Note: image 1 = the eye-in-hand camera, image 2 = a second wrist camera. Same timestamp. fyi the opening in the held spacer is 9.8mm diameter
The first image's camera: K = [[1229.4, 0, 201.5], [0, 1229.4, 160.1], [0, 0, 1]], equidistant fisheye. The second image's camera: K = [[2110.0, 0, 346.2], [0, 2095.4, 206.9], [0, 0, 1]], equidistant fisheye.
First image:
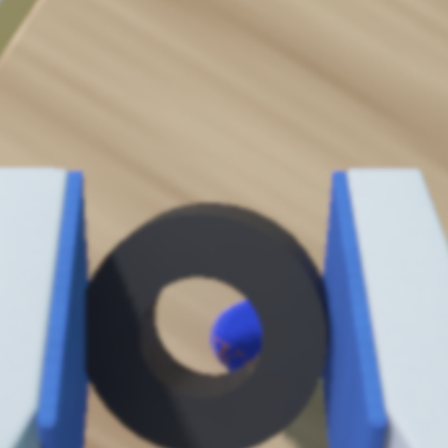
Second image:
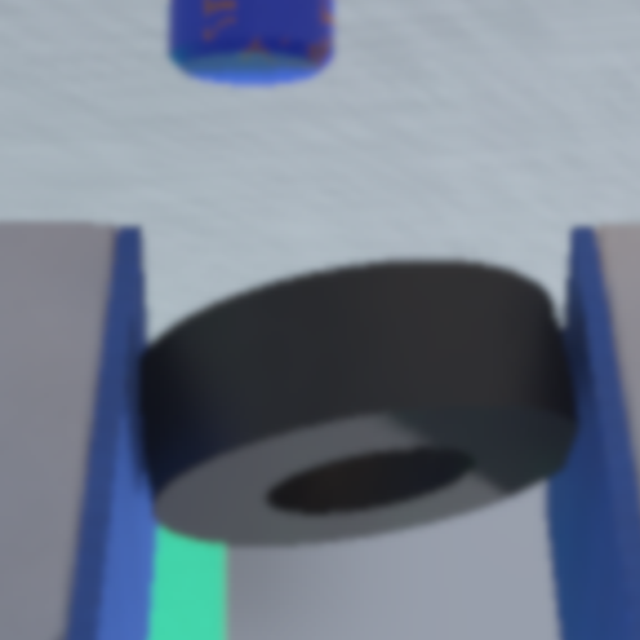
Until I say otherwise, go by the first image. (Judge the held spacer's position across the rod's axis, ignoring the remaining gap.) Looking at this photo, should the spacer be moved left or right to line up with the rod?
It should be moved right.

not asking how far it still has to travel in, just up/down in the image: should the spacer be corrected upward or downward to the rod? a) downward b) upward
a

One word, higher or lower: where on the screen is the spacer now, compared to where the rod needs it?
higher

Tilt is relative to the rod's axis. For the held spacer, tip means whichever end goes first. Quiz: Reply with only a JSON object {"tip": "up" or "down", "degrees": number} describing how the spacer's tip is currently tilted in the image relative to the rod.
{"tip": "up", "degrees": 14}

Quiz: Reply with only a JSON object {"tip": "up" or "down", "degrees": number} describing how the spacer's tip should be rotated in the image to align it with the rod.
{"tip": "down", "degrees": 14}

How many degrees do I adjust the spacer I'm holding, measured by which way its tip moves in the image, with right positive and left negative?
-10°

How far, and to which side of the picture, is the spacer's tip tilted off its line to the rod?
10° to the right
